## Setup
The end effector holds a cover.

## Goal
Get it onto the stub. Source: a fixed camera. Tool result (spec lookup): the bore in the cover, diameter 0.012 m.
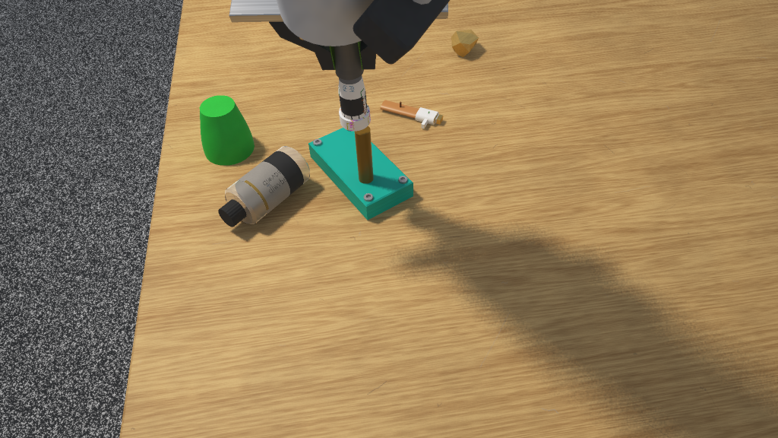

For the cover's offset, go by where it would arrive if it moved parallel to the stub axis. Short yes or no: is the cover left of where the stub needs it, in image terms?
Yes
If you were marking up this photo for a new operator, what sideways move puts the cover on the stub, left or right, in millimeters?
Right, 4.1 mm
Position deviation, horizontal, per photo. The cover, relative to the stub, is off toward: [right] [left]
Left
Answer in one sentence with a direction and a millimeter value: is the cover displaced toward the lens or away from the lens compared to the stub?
It is displaced 9.5 mm toward the lens.
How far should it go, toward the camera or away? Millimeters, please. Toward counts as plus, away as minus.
-9.5 mm
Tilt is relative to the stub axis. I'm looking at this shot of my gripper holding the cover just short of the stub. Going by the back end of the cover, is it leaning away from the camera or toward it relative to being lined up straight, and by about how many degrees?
Toward the camera, 3.5°
